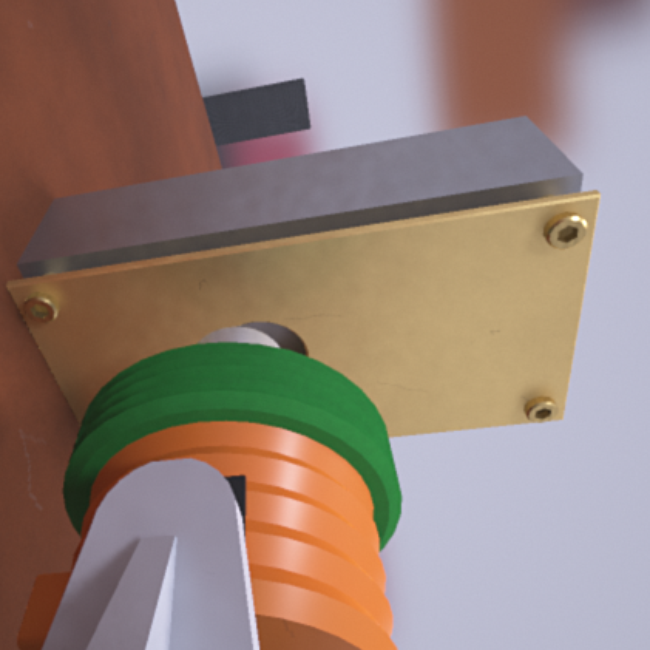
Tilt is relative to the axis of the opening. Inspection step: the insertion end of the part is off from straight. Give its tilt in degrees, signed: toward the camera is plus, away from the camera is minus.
-2°
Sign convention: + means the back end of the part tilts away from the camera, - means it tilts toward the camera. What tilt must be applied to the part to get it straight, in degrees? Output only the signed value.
+2
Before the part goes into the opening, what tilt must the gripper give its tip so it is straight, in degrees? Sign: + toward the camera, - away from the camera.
+2°
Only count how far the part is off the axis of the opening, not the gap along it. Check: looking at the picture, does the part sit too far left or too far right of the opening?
Too far left
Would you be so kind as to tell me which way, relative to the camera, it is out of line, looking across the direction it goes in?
Toward the camera
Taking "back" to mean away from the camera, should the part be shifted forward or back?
back
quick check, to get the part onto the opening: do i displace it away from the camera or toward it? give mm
away from the camera, 13.9 mm
